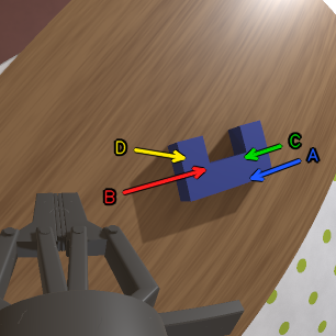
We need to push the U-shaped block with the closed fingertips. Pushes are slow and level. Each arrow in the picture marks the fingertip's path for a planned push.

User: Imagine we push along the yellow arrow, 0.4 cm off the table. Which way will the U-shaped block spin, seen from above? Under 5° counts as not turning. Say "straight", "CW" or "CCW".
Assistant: straight

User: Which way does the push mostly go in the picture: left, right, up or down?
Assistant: right
